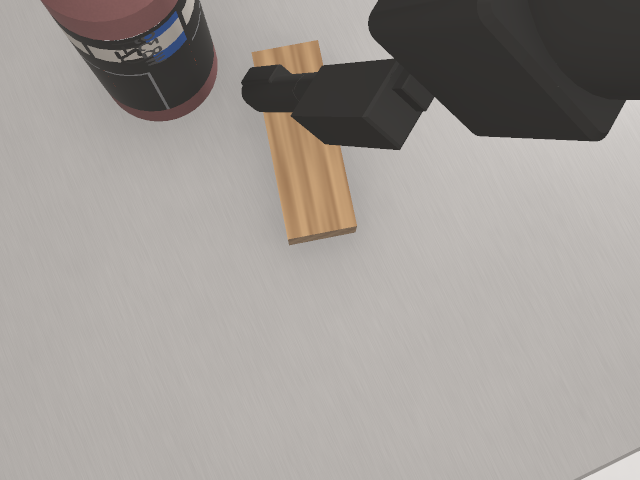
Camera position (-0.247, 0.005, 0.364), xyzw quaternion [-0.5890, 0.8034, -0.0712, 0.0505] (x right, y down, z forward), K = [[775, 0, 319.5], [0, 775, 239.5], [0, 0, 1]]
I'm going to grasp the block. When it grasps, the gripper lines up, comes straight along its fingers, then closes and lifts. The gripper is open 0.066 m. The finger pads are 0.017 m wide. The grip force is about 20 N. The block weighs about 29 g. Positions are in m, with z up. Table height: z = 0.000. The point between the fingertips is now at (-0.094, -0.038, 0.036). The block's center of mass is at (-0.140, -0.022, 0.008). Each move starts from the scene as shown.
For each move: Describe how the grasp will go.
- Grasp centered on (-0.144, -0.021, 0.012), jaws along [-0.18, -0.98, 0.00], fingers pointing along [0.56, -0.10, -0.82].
It's held firmly, and lifts cleanly.
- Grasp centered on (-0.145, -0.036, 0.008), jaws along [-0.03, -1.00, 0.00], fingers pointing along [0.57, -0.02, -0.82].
It's held firmly, and lifts cleanly.
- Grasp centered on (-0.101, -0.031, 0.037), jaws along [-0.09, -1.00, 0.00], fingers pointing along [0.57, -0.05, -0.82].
A finger hits the bottle on the way in.
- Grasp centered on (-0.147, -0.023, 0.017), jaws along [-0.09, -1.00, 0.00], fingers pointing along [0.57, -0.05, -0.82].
It's held firmly, and lifts cleanly.
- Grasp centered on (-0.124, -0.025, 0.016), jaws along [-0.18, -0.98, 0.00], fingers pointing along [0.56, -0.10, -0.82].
It's held firmly, and lifts cleanly.
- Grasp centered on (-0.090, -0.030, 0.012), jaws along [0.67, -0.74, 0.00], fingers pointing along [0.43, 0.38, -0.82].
A finger hits the block on the way in.
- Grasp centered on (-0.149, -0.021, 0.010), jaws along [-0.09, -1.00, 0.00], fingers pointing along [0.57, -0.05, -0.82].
It's held firmly, and lifts cleanly.
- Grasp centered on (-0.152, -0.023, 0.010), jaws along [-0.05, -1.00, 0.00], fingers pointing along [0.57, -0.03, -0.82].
It's held firmly, and lifts cleanly.
